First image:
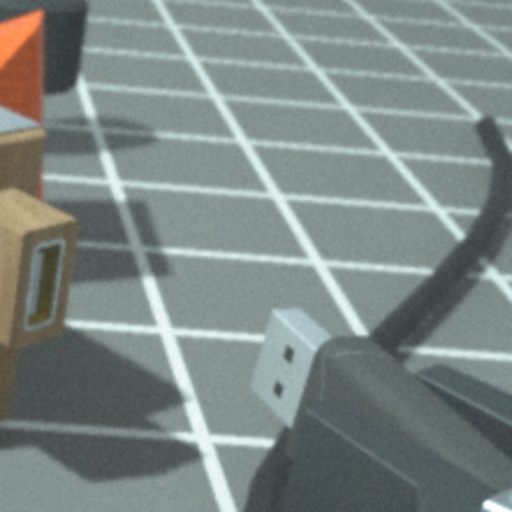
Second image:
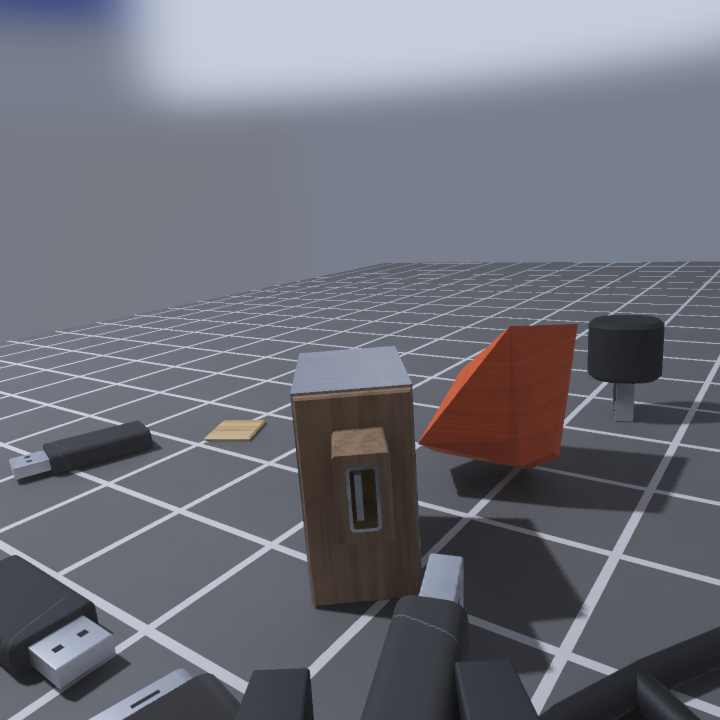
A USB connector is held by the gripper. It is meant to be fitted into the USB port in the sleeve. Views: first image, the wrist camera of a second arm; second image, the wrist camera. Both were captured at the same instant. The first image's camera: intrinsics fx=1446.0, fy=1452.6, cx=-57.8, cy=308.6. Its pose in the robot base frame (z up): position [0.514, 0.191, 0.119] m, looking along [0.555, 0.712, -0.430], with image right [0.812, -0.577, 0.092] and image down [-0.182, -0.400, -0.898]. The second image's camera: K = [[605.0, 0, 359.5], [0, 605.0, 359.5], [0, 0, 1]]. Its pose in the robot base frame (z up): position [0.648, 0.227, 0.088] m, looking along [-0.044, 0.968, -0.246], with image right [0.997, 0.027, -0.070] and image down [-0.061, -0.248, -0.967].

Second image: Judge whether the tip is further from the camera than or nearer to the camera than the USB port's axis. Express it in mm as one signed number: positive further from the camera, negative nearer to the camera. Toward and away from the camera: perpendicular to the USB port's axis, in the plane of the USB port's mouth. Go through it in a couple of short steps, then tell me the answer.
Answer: The second image: tip at [447, 591], USB port at [364, 499]
The first image: tip at [274, 348], USB port at [43, 284]
Let g be the gap along the axis, d the offset away from the second image's camera, and s the offset to the right in the second image
s ≈ 10.1 mm
In the second image it looks 13.3 mm out along the axis: 0.46 g + 0.89 d - 0.08 s = 13.3
In the first image it looks 30.5 mm out along the axis: 0.78 g + 0.4 d + 0.49 s = 30.5
Solving: g = 33.5 mm, d = -1.5 mm
Final answer: -1.5
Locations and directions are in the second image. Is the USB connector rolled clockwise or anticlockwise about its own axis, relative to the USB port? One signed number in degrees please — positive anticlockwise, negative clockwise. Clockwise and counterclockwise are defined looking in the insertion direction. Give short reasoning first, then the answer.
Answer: Across its tip, its midline runs from [430, 588] to [463, 593]
Matched to the USB port, that would run from [430, 589] to [463, 593]
So it's rolled about 1° clockwise
Final answer: -1
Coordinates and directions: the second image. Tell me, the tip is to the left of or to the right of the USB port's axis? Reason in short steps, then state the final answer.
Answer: Tip at [447, 591], USB port at [364, 499]
Gap along the axis ≈ 33.7 mm
Pushed straight in, it lands at [414, 482]
Its miss has a component of 53.0 px to the right
Scale that way ≈ 5.24 px/mm
Offset = 53.0 / 5.24 = 10.1 mm
Final answer: Right
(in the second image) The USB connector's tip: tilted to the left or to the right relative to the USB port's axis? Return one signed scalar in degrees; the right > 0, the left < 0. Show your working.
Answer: Tip at [447, 591]
20 mm back along its center line: [421, 715]
If it were straight, that would be at [482, 708]
The difference has a component of 60.5 px to the left
At about 9.47 px/mm, that's 60.5 / 9.47 = 6.4 mm
Its back end leans asin(6.4 / 20) = 19° that way, so its tip points to the right
Final answer: 19
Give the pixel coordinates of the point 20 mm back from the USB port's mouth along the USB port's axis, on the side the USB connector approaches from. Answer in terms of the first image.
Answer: [144, 340]
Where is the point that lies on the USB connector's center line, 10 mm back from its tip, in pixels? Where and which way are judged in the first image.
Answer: [316, 388]
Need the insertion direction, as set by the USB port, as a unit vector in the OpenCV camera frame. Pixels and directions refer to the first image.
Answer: [-0.63, -0.39, 0.67]
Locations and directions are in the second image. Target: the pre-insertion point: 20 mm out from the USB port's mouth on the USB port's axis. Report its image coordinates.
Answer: [370, 558]
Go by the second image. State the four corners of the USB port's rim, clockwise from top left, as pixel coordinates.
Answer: [348, 470], [374, 468], [378, 527], [353, 529]
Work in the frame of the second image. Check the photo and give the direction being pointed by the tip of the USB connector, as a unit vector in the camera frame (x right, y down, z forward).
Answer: [0.27, -0.32, 0.91]
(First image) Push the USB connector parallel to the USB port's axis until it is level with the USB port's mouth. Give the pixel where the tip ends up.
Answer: [94, 255]
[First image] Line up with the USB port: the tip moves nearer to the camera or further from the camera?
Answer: Nearer
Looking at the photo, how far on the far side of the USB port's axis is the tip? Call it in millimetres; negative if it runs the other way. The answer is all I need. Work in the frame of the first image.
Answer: 7.2
